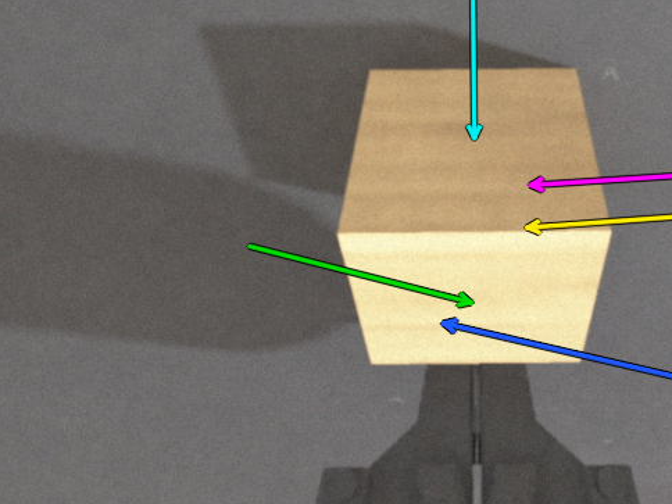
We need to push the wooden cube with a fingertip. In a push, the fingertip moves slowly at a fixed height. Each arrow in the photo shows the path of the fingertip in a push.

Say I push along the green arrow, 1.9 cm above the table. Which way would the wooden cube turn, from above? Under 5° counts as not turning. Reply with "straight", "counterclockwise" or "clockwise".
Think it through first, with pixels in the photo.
The push goes from (249, 246) to (470, 302).
In the photo, it goes mostly right.
The center of mass is at (474, 215). Projected to the push's height, it's at (474, 245).
The push's line passes below the center of mass.
Pushing right, below the center of mass, turns it counterclockwise.
Answer: counterclockwise
